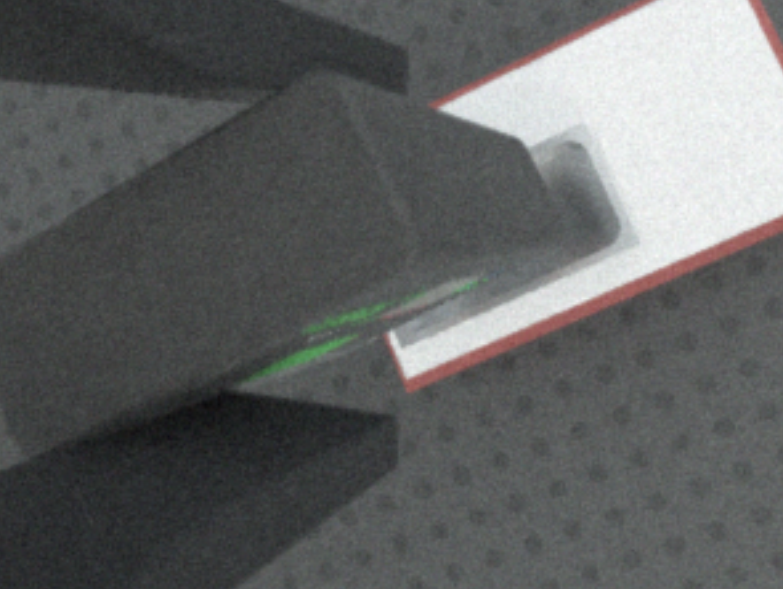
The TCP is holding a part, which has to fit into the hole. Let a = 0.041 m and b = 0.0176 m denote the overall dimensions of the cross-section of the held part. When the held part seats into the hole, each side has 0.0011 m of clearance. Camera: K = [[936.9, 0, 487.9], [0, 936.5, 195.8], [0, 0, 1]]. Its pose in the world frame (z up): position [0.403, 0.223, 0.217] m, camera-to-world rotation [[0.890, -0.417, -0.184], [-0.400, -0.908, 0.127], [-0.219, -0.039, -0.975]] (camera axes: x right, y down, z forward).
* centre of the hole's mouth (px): [491, 237]
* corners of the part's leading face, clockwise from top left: [291, 257], [516, 134], [567, 236], [336, 354]
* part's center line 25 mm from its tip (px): [357, 254]
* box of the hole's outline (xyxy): [362, 133, 628, 337]
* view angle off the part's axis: 19 deg
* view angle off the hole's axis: 13 deg
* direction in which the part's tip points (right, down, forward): [0.26, 0.02, 0.97]
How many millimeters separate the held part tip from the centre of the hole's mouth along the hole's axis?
Hard to tell from nearly end-on: about 25 to 42 mm. A look from the side would settle it.
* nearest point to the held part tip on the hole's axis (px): [450, 237]
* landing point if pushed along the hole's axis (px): [468, 245]
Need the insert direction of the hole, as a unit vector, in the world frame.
[0.00, 0.00, -1.00]
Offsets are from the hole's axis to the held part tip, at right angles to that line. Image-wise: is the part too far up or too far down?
Too far down
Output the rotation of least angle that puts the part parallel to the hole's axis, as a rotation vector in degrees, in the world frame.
[0, 3, 0]
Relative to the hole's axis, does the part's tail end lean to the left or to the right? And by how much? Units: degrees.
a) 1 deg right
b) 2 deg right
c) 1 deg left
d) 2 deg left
d
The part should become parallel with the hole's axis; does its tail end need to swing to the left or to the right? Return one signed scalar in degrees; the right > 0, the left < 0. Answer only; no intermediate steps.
2
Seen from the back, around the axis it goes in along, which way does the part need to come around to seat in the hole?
Clockwise
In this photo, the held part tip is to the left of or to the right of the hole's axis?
left
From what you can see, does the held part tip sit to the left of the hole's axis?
yes
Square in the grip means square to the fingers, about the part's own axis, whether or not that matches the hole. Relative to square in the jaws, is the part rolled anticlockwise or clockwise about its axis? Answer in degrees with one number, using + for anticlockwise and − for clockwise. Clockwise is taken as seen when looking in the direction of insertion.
30
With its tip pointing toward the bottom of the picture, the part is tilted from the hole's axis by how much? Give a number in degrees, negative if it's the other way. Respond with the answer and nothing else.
-1
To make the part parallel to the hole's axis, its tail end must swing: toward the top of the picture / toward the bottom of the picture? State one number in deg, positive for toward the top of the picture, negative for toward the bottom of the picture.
1
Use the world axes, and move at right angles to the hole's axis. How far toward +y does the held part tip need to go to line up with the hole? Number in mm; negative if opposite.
-0.4
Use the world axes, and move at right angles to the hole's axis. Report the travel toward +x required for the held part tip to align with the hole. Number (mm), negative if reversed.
4.2
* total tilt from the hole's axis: 3 deg
